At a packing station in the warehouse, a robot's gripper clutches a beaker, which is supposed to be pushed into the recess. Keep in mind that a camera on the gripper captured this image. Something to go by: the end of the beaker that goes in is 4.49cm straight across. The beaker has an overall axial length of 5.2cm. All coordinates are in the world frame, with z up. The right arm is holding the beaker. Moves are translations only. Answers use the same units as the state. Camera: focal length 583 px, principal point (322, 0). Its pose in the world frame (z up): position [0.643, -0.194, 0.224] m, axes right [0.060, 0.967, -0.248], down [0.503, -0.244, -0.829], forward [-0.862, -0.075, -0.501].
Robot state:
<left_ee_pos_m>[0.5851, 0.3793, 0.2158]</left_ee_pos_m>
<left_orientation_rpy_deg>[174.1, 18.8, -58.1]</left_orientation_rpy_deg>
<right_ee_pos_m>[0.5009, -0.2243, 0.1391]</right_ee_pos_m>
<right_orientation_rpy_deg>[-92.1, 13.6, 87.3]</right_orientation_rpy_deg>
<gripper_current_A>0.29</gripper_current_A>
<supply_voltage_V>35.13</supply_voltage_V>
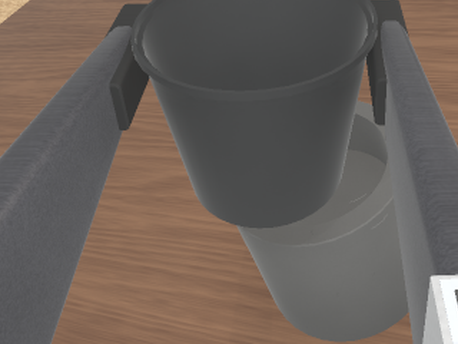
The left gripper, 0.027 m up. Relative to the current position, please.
[0.0000, 0.0000, 0.0270]
